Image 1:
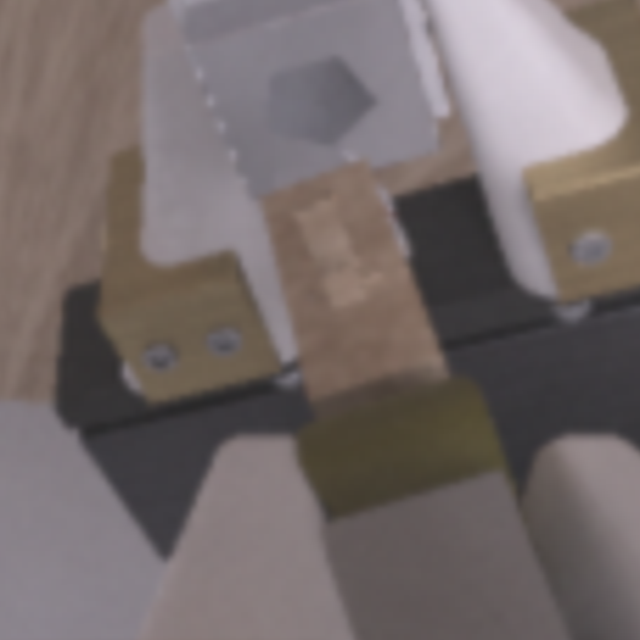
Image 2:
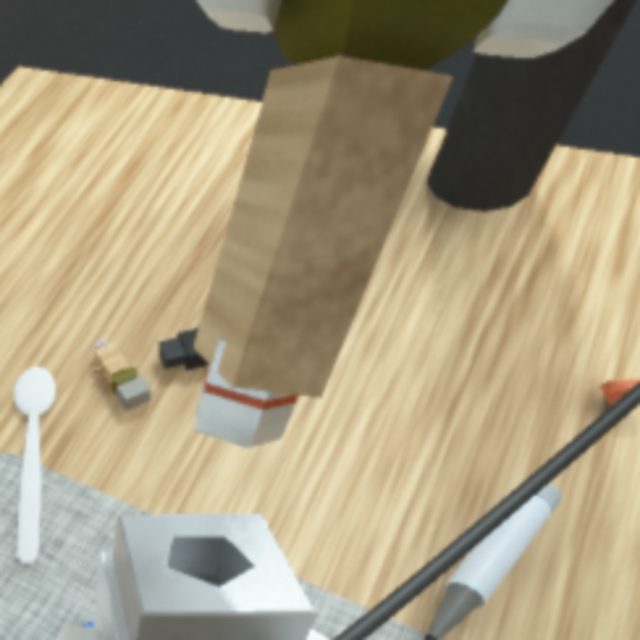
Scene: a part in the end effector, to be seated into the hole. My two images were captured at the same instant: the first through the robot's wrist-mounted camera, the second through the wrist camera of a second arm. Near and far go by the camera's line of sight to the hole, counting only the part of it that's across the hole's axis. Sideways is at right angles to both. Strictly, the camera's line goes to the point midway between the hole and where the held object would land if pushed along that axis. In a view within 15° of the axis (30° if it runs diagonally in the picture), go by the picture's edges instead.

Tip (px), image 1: (323, 196)
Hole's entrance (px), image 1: (316, 102)
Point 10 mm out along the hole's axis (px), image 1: (323, 167)
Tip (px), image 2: (232, 430)
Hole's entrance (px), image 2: (207, 558)
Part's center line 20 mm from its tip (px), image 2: (301, 227)
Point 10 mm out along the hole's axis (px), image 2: (224, 488)
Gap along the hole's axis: 16 mm
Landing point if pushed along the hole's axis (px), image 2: (205, 548)
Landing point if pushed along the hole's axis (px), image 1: (312, 87)
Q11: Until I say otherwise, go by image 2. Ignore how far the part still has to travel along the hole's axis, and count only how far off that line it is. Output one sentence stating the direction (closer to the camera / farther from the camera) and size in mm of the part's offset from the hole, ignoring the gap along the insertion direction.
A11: The part is 2 mm farther from the camera.
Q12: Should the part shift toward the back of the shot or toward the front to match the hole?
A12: Toward the front
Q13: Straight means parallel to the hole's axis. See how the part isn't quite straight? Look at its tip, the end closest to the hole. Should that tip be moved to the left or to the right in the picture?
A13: Right
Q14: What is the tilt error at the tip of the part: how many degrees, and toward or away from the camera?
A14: 6° toward the camera
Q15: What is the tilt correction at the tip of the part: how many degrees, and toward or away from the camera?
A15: 6° away from the camera
